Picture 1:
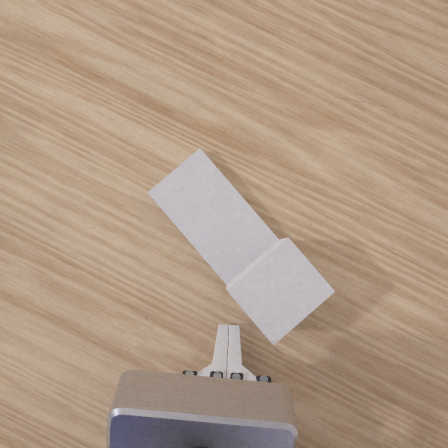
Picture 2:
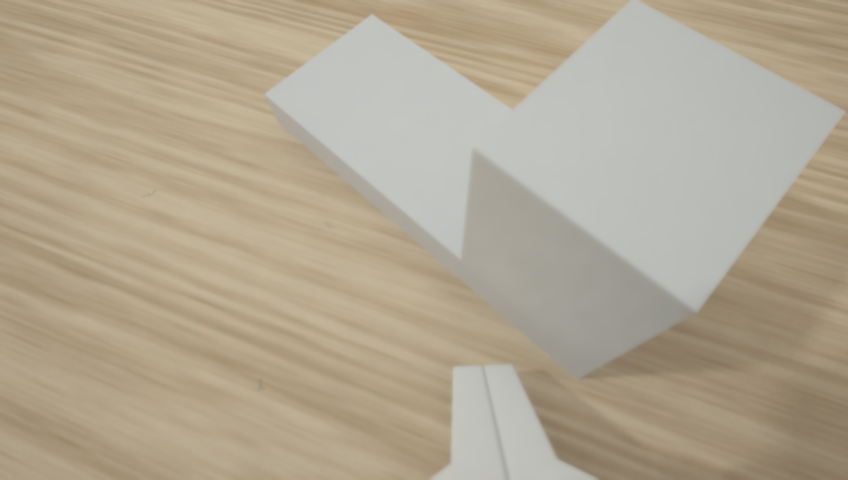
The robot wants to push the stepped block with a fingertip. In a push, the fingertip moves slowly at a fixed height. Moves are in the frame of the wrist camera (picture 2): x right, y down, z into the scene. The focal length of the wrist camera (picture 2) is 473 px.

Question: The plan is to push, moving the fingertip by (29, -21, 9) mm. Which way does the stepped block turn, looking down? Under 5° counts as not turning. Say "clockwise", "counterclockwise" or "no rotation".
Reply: counterclockwise

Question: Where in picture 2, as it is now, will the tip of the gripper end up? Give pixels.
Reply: (599, 298)
